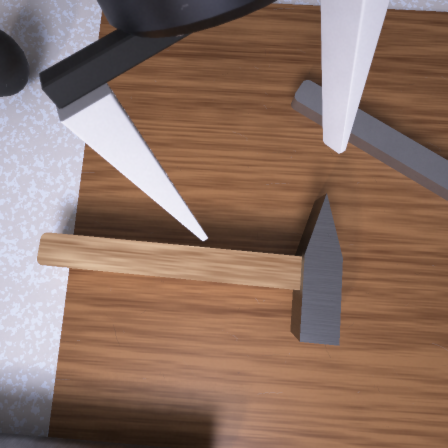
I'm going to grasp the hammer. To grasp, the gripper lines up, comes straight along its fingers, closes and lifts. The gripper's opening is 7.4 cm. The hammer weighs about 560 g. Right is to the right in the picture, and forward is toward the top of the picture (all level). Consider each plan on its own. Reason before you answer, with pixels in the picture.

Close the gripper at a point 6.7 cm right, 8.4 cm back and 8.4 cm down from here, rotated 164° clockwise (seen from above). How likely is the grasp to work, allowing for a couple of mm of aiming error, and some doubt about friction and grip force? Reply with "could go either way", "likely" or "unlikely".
Open fingertips: (311, 366) and (372, 288)
Their height above the table: 1.4 cm
Way in: clear.
The fingers overlap it by 0.9 cm from their tips.
They meet a corner or a slope.
That's too steep for friction to hold.
Answer: unlikely

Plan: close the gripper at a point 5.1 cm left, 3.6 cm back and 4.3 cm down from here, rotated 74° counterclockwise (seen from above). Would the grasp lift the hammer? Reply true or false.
Open fingertips: (161, 206) and (193, 322)
Their height above the table: 5.6 cm
Way in: clear.
Between the pads: nothing. They close 3.7 cm short of it.
Answer: false
